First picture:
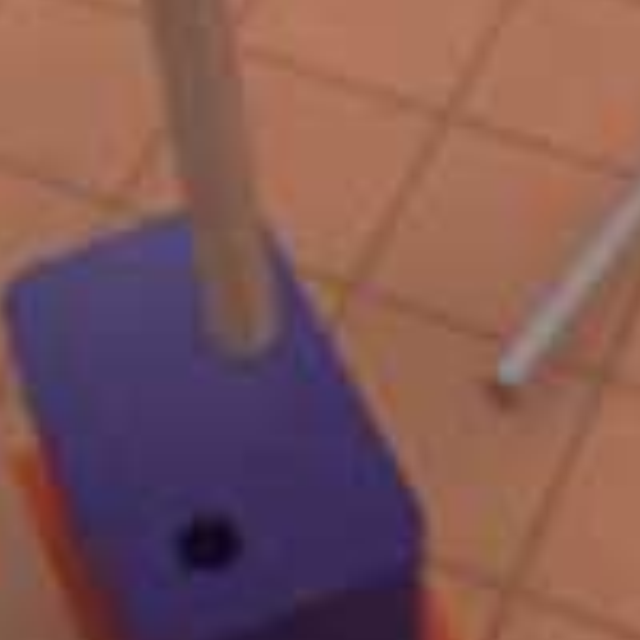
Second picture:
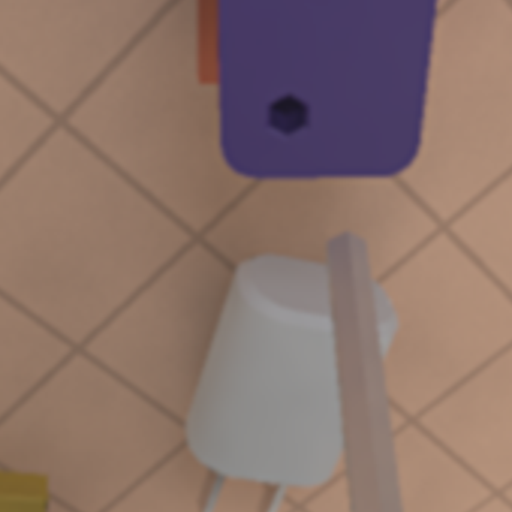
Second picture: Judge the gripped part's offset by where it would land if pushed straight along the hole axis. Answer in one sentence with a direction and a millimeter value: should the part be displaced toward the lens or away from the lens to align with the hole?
It should be displaced 2.2 mm toward the lens.

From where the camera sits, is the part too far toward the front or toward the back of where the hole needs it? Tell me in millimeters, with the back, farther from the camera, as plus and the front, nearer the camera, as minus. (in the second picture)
+2.2 mm

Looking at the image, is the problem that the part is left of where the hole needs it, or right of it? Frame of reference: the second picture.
It's right of it.

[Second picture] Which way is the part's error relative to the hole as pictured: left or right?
Right

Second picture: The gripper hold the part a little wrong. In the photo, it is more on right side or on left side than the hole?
Right side
